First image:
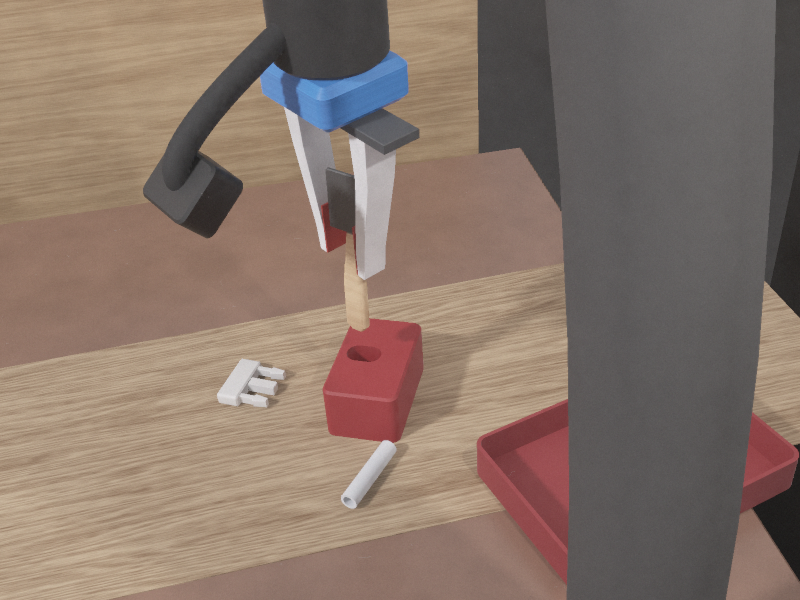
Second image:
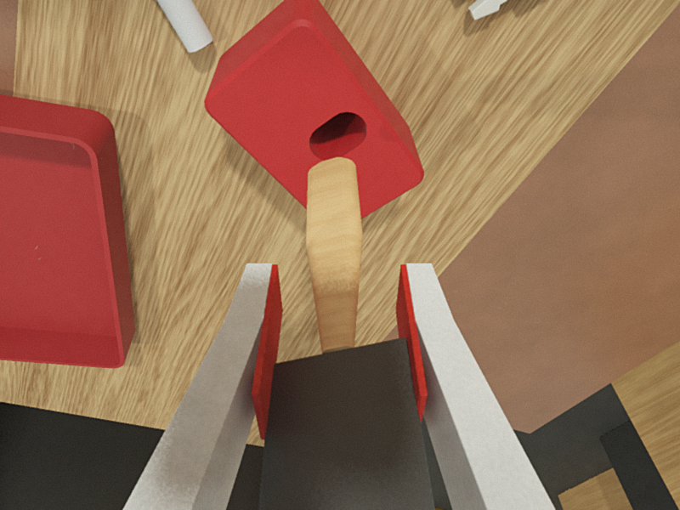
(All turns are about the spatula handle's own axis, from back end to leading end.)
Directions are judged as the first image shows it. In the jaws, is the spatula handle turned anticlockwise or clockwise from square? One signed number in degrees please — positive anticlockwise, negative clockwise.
17
